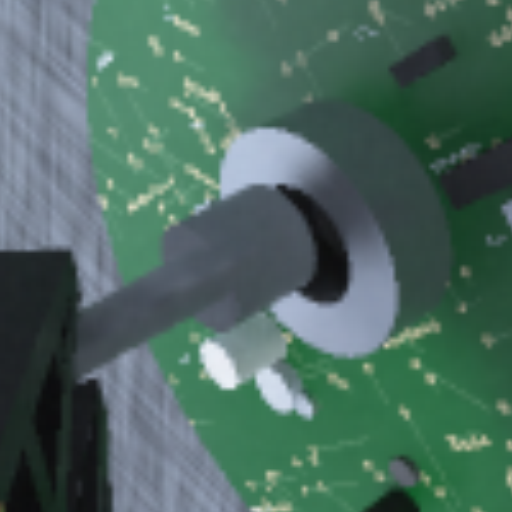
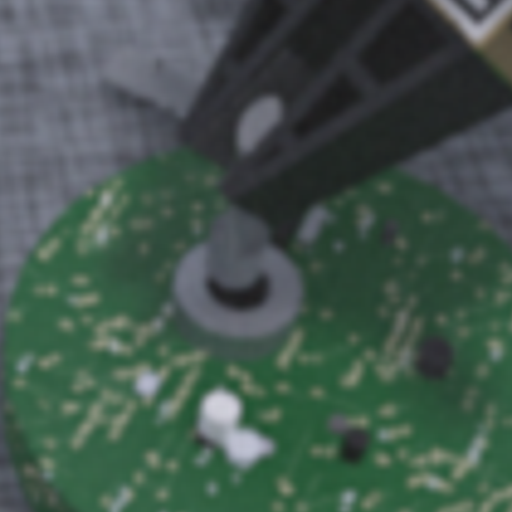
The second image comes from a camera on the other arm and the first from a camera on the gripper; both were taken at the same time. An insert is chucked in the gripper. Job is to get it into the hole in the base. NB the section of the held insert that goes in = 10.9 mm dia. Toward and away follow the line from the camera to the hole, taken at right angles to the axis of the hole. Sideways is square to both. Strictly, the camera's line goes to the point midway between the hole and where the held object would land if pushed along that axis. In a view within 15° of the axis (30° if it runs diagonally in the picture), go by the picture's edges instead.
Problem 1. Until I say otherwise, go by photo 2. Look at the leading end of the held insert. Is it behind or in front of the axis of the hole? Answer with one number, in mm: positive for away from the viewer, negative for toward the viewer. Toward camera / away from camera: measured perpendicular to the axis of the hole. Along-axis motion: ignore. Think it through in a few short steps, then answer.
Photo 2: leading end at [233, 266], hole at [238, 285]
Photo 1: leading end at [278, 234], hole at [302, 245]
Let g be the gap along the axis, d the offset away from photo 2's camera, and s the offset to the right in photo 2
s ≈ -1.7 mm
In photo 2 it looks 3.4 mm out along the axis: 0.64 g + 0.77 d = 3.4
In photo 1 it looks 1.4 mm out along the axis: 0.83 g - 0.54 d - 0.11 s = 1.4
Solving: g = 2.8 mm, d = 2.1 mm
Final answer: 2.1

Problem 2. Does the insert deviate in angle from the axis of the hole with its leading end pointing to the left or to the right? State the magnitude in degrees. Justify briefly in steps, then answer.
Leading end at [233, 266]
30 mm back along its center line: [252, 160]
If it were straight, that would be at [254, 157]
The difference has a component of 1.5 px to the left
At about 5.67 px/mm, that's 1.5 / 5.67 = 0.3 mm
Its back end leans asin(0.3 / 30) = 1° that way, so its leading end points to the right
Final answer: Right, 1°
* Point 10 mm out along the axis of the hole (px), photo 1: [225, 290]
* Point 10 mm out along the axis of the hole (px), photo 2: [245, 252]
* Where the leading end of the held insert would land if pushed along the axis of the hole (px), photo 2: [231, 275]
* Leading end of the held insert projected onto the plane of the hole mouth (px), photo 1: [299, 222]
